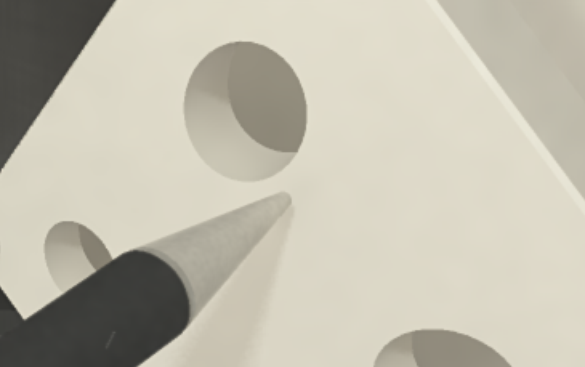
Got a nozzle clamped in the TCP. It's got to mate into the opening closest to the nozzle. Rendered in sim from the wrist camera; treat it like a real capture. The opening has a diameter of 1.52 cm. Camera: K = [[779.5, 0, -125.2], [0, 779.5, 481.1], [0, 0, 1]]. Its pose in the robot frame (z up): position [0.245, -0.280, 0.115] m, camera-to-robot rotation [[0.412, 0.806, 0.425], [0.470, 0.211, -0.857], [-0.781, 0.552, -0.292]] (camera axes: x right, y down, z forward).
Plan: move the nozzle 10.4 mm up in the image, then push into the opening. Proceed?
Yes. It's already straight, so go ahead.
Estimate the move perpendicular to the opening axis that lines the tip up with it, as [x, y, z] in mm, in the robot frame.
[-9.4, -4.5, 0.0]
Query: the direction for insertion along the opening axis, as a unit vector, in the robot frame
[0.00, 0.00, -1.00]
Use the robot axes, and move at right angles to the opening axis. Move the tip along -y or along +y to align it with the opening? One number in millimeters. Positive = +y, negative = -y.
-4.5
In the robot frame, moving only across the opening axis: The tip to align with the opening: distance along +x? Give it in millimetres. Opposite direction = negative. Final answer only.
-9.4
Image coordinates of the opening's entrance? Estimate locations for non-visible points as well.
(241, 115)
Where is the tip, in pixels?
(283, 200)
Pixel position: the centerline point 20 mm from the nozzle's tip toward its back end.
(161, 287)
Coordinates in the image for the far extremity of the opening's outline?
(195, 150)
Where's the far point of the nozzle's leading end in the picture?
(276, 204)
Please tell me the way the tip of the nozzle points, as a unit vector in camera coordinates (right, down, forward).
[0.78, -0.55, 0.29]
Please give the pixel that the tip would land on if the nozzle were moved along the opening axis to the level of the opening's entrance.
(294, 192)
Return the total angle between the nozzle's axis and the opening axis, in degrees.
0
